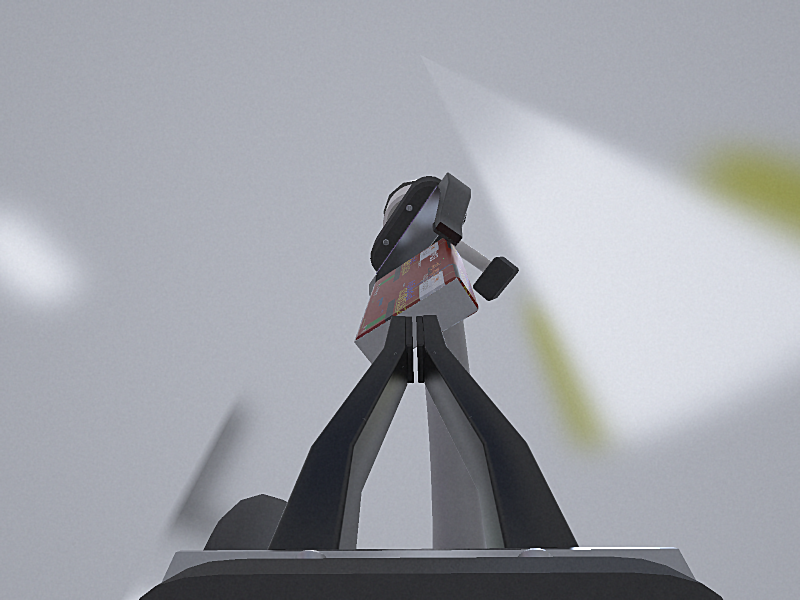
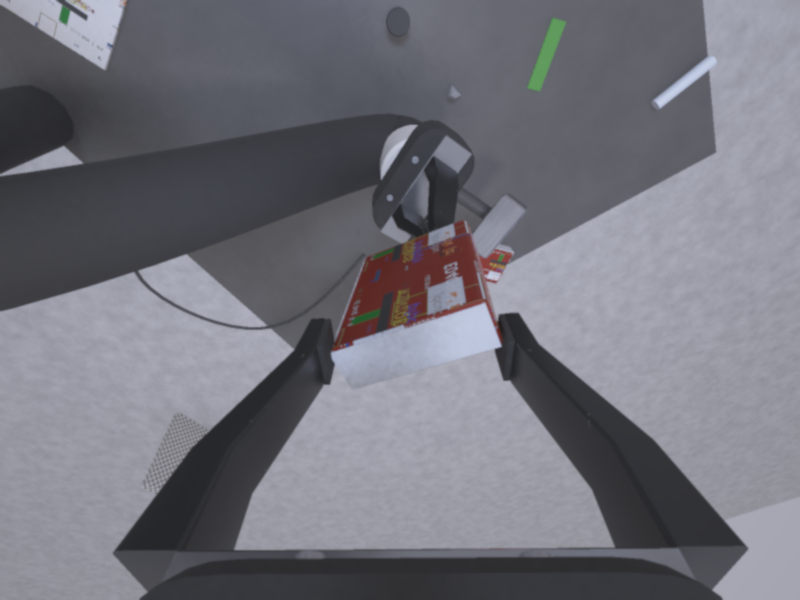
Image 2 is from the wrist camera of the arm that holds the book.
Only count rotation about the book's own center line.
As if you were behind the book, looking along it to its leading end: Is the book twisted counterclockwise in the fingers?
Yes
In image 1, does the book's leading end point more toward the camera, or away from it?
Toward
